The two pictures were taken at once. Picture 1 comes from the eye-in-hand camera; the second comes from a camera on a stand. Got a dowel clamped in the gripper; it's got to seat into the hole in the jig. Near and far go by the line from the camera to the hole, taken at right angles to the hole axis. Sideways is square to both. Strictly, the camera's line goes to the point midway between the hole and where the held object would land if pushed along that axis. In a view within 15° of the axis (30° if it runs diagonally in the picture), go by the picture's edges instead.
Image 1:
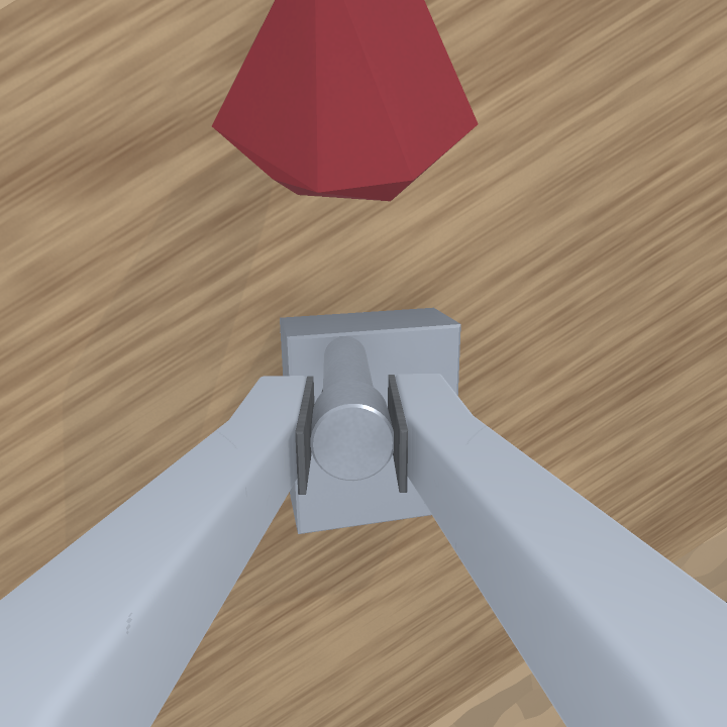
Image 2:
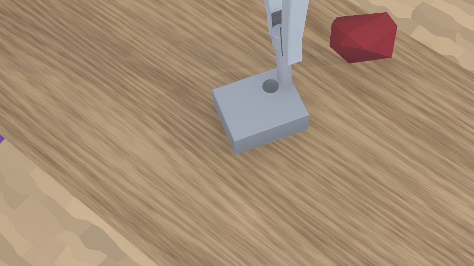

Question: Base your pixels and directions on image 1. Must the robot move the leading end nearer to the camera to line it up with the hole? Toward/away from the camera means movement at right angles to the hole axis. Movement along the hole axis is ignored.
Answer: no
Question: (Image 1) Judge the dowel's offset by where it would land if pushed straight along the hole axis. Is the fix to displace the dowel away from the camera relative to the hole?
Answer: Yes
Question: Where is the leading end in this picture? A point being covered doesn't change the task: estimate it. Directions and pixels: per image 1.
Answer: (345, 355)
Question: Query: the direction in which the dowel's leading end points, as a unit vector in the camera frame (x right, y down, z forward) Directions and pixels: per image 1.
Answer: [-0.05, -0.30, 0.95]
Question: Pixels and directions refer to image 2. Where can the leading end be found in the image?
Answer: (285, 81)
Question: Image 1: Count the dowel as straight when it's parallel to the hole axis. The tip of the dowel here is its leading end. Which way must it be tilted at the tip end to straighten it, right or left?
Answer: left
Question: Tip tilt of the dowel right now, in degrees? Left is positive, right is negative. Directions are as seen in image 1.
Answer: -9°
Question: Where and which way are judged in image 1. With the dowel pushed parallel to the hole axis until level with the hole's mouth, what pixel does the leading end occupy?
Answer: (344, 354)
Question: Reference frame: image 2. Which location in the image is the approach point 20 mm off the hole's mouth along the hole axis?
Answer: (270, 71)
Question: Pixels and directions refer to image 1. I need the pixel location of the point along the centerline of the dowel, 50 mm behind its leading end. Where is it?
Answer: (352, 434)
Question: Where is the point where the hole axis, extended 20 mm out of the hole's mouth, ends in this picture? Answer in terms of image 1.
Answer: (359, 424)
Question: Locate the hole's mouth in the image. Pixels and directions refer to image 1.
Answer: (343, 395)
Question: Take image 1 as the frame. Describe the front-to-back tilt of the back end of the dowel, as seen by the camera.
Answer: Leaning toward the camera
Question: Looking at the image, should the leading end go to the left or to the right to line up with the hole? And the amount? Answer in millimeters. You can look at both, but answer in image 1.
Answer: left, 6.0 mm
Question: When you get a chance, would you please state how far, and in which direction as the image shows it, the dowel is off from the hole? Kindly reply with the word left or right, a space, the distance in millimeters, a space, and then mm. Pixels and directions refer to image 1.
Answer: right 6.0 mm
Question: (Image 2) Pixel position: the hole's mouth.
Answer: (270, 86)
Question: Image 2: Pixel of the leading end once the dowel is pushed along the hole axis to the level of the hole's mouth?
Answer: (284, 81)
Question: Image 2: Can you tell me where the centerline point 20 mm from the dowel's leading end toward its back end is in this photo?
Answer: (283, 63)
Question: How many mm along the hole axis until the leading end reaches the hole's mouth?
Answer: 0.9 mm
